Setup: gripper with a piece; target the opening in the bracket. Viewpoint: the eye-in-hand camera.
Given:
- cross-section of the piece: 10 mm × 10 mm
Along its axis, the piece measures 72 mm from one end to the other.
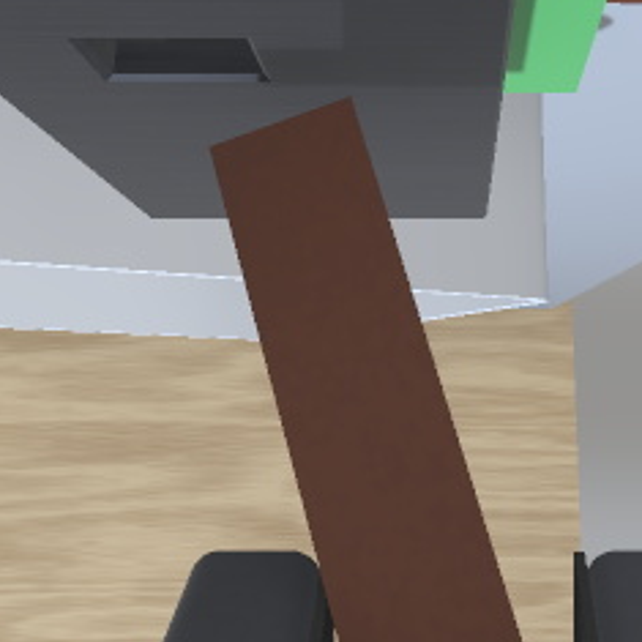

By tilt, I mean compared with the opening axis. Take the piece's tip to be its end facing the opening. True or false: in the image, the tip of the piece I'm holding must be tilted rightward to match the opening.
True
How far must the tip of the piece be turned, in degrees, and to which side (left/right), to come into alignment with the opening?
19 degrees, right
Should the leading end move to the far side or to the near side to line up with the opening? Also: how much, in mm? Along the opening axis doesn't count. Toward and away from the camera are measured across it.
near side, 0.6 mm
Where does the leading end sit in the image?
[288, 135]
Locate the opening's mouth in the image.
[174, 61]
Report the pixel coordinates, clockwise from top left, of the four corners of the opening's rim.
[75, 39], [243, 39], [263, 80], [112, 80]
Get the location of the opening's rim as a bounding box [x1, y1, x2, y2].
[75, 39, 263, 80]
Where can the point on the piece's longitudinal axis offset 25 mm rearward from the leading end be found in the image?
[399, 521]
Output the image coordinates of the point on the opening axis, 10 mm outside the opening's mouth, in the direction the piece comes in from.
[159, 208]
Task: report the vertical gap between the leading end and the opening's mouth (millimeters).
4.8 mm
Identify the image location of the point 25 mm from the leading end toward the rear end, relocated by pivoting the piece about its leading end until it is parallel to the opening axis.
[264, 549]
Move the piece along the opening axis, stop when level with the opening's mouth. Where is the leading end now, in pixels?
[291, 68]
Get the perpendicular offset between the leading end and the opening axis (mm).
8.4 mm
